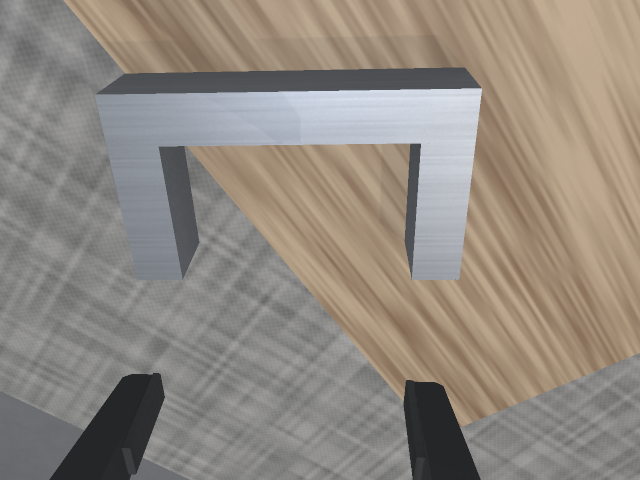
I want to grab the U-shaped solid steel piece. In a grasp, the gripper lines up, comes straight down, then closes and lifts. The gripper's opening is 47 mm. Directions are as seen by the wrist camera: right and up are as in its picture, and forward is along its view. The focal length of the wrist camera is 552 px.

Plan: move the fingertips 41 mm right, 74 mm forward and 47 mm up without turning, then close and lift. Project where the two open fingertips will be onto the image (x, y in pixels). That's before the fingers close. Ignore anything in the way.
[351, 184] and [495, 186]

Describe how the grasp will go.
It's held firmly, and lifts cleanly.

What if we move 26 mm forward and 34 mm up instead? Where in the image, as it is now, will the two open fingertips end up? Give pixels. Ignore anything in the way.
[193, 217] and [388, 221]

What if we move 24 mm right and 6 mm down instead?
[285, 414] and [528, 421]

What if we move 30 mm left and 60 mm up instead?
[9, 79] and [248, 82]

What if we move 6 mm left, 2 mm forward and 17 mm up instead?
[136, 298] and [373, 304]

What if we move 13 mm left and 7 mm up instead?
[96, 348] and [336, 354]

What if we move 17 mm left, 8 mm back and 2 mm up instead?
[58, 382] and [318, 390]

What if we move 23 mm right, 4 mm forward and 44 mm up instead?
[280, 161] and [513, 164]
